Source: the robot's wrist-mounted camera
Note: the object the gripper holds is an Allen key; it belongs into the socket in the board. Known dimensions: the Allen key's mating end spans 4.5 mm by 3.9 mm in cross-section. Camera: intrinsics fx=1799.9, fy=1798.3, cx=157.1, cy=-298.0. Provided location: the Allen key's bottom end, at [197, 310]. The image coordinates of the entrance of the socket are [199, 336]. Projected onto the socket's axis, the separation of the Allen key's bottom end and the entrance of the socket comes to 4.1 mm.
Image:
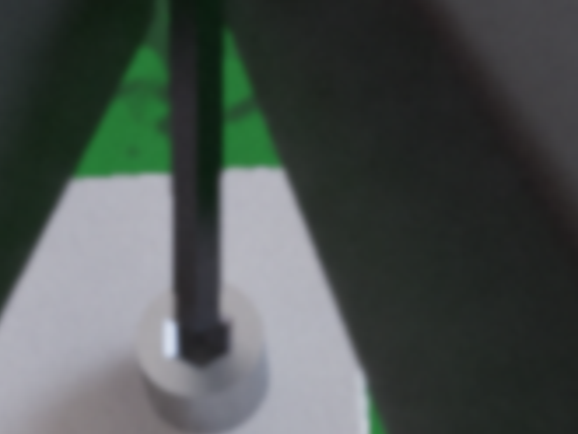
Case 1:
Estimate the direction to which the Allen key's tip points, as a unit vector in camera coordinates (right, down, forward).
[0.02, 0.76, 0.65]
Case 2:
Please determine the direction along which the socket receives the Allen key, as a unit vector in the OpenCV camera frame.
[0.12, 0.76, 0.64]
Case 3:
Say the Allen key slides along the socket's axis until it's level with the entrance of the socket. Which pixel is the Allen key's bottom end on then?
[202, 337]
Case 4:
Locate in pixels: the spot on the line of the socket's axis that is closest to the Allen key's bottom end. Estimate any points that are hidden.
[194, 308]
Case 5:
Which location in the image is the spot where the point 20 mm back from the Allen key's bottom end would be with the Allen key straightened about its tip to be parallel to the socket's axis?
[167, 164]
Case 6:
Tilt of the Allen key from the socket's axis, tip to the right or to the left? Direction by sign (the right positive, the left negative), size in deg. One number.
-6.1
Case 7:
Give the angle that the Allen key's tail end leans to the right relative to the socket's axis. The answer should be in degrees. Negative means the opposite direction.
6.1
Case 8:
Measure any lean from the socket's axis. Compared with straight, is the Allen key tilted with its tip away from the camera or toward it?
It's tilted with its tip away from the camera.
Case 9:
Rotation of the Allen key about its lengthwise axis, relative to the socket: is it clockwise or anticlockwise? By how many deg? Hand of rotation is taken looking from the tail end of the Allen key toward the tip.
1.7° clockwise
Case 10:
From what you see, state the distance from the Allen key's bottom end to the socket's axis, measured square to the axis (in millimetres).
0.3
